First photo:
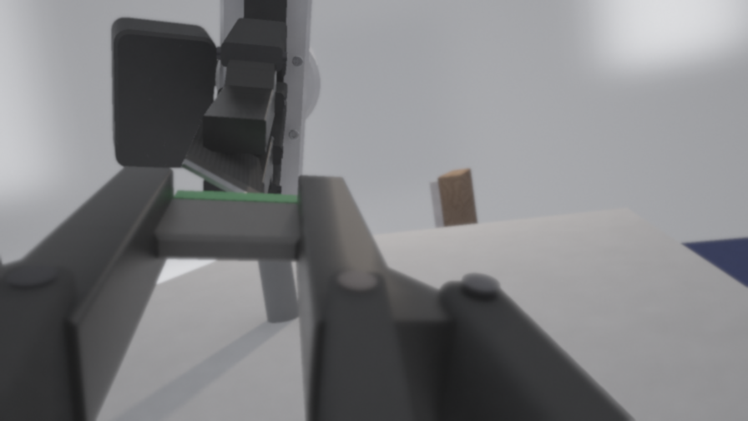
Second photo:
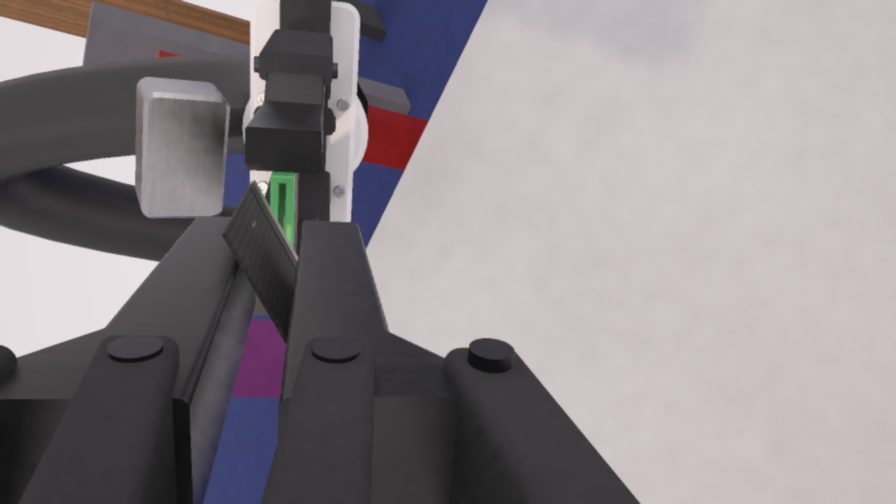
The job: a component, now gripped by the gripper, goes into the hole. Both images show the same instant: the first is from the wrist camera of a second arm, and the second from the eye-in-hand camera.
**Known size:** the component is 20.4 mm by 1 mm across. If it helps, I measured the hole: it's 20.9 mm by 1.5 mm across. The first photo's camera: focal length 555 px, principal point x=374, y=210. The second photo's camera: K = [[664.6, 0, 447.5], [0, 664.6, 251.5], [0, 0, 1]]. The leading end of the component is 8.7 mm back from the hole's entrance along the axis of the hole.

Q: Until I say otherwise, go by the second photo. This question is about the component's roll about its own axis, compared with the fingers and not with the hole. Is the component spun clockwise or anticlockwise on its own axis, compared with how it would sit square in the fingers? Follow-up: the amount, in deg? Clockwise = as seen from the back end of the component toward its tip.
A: anticlockwise, 29°
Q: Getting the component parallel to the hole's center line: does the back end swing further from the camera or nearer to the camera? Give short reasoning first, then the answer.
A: Tip at x=277, y=225
30 mm back along its center line: x=269, y=265
If it were straight, that would be at x=264, y=274
The difference has a component of 10.1 px nearer to the camera
At about 5.95 px/mm, that's 10.1 / 5.95 = 1.7 mm
Its back end leans asin(1.7 / 30) = 3° that way, so its tip points further from the camera
=> further
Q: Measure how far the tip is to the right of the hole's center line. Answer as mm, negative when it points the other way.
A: -1.0
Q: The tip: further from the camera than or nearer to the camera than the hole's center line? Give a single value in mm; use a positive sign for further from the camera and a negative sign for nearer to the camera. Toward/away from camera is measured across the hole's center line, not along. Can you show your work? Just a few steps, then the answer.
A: The second photo: tip at x=277, y=225, hole at x=281, y=231
The first photo: tip at x=224, y=188, hole at x=238, y=202
Let g be the gap along the axis, d the offset away from the second photo's camera, and s the offset to the right in the second photo
s ≈ -1.0 mm
In the second photo it looks -0.9 mm out along the axis: 0.28 g + 0.96 d + 0.01 s = -0.9
In the first photo it looks -3.6 mm across the axis (right is positive): 0.92 d + 0.39 s = -3.6
Solving: g = 8.8 mm, d = -3.5 mm
=> -3.5
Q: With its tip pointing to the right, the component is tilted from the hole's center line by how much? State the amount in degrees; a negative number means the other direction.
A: -1
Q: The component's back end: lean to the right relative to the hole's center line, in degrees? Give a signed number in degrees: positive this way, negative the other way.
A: +1
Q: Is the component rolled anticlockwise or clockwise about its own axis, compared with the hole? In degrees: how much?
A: anticlockwise, 29°
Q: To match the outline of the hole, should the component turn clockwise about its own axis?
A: yes
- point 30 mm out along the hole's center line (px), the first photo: x=246, y=163
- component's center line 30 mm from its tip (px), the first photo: x=228, y=156
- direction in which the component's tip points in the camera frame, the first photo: [0.21, 0.33, -0.92]
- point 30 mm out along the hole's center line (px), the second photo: x=269, y=277
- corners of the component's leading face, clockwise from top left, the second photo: x=250, y=181, x=255, y=179, x=303, y=267, x=299, y=269
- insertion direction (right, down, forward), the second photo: [-0.17, -0.30, 0.94]
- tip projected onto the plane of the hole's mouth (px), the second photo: x=280, y=215
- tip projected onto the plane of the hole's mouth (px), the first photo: x=220, y=201
